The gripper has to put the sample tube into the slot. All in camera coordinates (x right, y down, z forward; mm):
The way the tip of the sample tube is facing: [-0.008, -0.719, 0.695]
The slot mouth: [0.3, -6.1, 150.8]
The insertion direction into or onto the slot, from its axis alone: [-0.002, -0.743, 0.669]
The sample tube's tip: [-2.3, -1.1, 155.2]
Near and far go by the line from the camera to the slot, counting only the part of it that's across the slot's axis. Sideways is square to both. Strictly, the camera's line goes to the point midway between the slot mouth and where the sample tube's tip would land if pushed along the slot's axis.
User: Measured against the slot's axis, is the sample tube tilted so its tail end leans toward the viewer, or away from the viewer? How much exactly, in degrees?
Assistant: 2° toward
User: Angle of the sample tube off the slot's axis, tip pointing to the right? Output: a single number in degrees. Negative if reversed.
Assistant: 0
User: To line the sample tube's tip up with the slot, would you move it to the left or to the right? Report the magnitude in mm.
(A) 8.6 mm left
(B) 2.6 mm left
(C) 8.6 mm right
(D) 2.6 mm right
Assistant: D
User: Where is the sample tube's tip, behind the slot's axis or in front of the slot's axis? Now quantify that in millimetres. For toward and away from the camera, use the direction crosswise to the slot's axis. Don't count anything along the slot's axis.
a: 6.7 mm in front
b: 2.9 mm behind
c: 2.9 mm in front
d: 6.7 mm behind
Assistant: d
